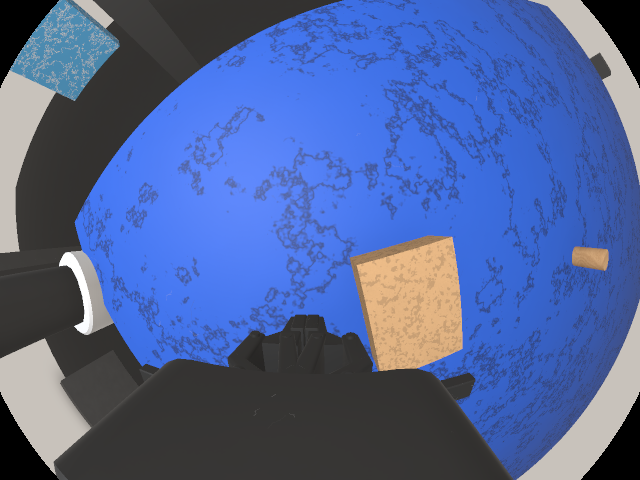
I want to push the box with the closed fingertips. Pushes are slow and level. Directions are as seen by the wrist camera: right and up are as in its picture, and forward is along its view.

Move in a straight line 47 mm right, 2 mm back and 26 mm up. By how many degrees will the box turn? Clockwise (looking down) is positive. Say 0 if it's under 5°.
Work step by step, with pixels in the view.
The push goes from (307, 332) to (387, 289).
In the view, it goes mostly right.
The center of mass is at (409, 306).
The push's line passes above the center of mass.
Pushing right, above the center of mass, turns it clockwise.
Answer: 21
